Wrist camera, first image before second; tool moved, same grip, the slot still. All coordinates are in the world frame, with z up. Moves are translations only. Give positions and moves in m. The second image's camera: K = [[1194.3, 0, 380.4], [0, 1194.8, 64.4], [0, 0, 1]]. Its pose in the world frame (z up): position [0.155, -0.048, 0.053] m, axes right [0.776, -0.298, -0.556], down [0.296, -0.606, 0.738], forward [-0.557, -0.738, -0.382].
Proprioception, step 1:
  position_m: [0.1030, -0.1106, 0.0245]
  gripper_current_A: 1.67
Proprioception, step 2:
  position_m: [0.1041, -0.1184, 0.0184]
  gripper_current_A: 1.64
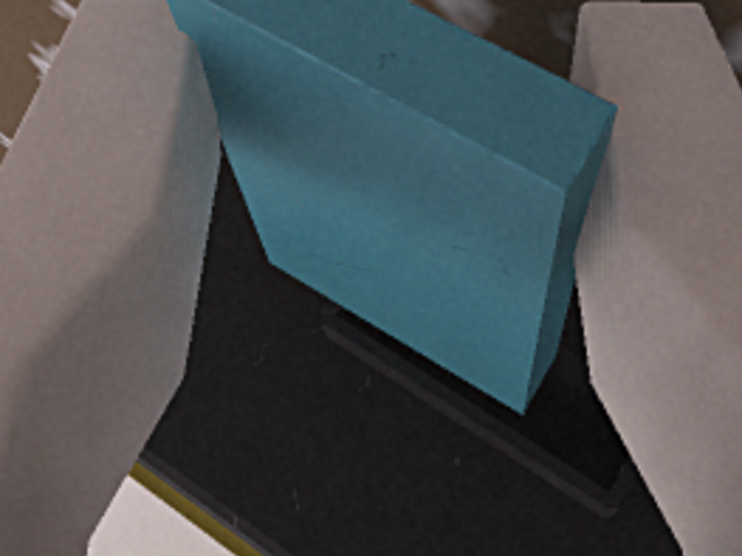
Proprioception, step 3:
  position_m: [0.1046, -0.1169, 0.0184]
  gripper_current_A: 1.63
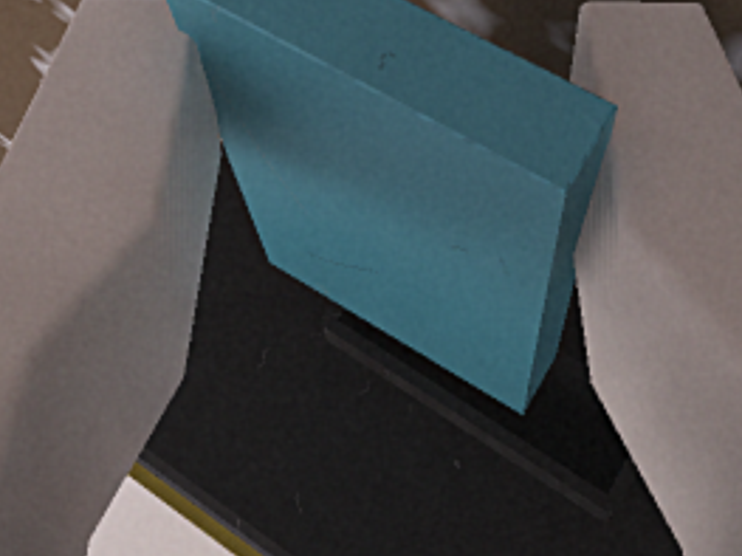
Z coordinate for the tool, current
0.0184
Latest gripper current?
1.63 A
